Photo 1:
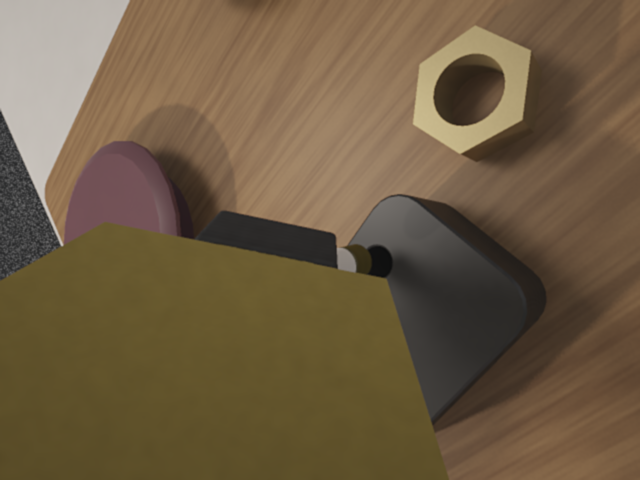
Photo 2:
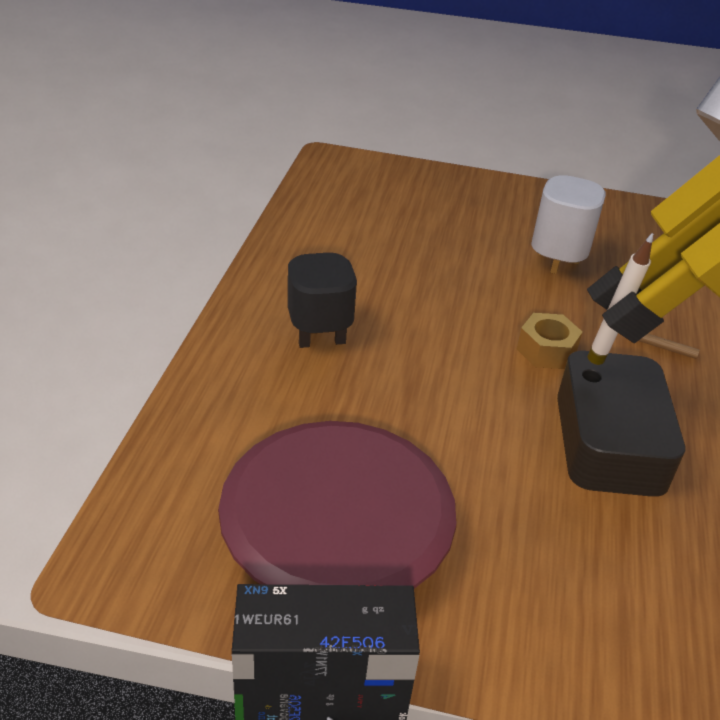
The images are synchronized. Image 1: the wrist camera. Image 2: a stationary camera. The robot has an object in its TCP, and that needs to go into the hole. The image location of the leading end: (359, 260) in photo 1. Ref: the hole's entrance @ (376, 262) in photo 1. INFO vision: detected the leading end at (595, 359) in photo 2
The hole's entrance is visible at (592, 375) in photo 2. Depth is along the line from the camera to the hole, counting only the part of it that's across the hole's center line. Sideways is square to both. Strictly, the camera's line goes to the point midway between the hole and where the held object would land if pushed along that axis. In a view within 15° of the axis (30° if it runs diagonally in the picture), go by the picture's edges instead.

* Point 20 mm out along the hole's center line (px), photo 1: (340, 264)
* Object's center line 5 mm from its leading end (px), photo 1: (349, 263)
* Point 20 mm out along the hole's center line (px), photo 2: (600, 347)
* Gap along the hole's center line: 10.7 mm
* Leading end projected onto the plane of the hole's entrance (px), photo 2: (590, 374)
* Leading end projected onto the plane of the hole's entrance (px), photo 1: (377, 259)

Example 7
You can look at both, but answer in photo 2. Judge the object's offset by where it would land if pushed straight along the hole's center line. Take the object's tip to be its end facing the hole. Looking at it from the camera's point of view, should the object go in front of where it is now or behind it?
front

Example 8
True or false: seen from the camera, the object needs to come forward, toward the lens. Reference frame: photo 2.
True

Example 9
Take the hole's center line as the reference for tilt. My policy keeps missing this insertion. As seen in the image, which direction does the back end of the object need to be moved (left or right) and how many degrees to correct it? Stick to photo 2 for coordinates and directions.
Left, 5 degrees

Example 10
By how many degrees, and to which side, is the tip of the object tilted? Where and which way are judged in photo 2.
5° to the left

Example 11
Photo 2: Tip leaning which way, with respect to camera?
Away from the camera.

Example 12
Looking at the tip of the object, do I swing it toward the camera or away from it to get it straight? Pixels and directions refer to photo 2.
Toward
